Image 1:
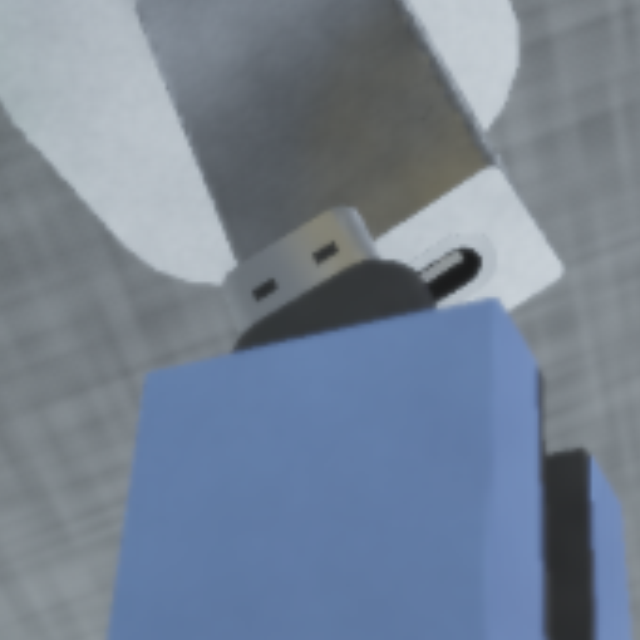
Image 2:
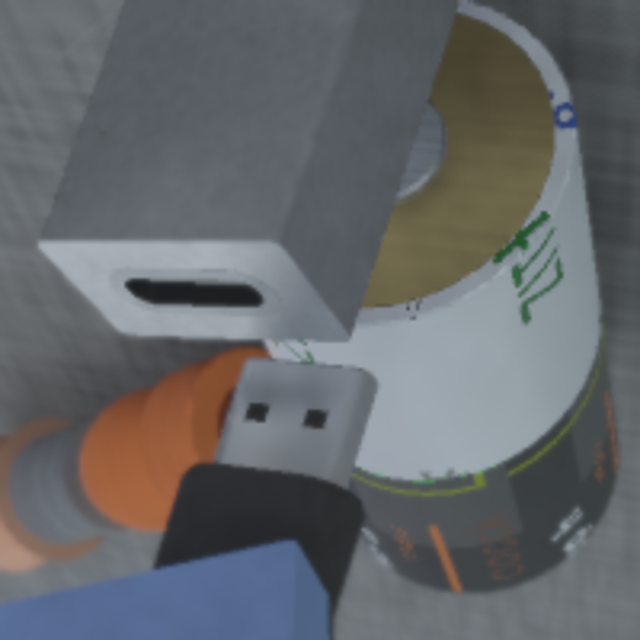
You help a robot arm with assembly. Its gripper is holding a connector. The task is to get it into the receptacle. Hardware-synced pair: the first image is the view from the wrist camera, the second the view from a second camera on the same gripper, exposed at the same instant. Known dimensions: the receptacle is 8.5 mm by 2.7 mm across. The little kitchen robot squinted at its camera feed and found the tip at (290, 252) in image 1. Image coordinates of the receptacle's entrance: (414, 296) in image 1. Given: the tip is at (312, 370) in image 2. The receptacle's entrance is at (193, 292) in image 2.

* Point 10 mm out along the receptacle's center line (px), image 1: (470, 412)
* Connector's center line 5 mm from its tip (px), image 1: (314, 306)
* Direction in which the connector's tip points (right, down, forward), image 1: [-0.27, -0.68, 0.68]
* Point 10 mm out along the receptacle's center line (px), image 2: (135, 462)
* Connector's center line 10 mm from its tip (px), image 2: (259, 537)
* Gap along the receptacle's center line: 0 mm
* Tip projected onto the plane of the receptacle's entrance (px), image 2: (313, 366)
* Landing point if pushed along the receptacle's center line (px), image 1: (289, 249)
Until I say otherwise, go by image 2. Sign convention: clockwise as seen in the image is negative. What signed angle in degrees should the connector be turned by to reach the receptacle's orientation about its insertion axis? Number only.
4
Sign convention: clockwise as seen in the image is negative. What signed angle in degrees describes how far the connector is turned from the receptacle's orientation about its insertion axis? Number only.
-4
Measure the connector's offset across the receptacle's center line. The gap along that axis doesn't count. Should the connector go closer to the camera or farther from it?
Closer
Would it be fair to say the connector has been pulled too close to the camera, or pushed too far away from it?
pushed
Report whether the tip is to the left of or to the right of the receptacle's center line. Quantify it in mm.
Right, 7 mm
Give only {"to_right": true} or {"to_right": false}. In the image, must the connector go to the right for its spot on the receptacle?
{"to_right": false}
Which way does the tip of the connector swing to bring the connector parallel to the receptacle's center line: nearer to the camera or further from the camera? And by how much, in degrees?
Further, 3°
